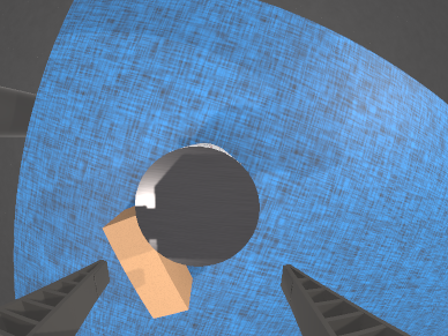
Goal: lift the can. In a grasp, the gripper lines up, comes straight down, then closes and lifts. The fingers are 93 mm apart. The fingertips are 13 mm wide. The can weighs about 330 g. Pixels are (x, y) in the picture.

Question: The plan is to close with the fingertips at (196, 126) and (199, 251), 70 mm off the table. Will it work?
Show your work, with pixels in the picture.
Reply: Way in: clear.
The fingers overlap it by 52 mm from their tips.
Width at the pads: 65 mm
Once gripped, the pads press on it head-on.
Weight: about 330 g
Center of mass: (201, 188), 2 mm horizontally from the middle of where it's gripped
The pads can hold that.
Answer: Yes.
